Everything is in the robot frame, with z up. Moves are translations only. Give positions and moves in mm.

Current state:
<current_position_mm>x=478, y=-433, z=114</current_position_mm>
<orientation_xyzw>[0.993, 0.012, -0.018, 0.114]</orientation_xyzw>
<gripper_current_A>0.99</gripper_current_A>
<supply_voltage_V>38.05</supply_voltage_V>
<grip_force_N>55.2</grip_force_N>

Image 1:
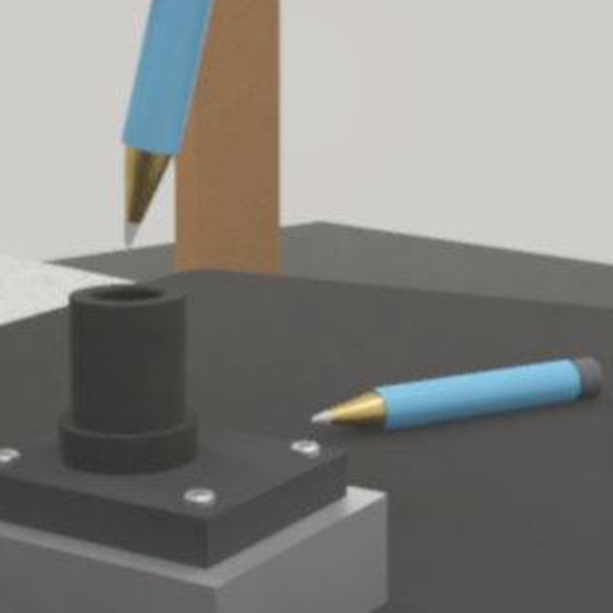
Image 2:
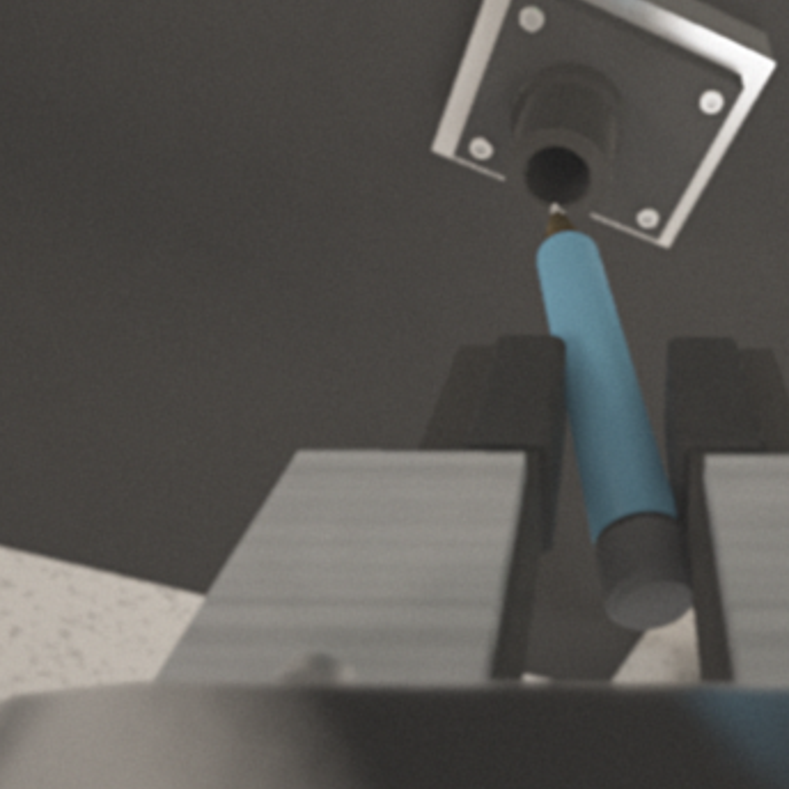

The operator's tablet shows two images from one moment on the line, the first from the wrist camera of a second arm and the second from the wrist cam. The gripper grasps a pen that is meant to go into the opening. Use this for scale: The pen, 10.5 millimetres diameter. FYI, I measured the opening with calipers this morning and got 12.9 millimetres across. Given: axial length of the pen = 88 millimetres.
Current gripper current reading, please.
0.99 A
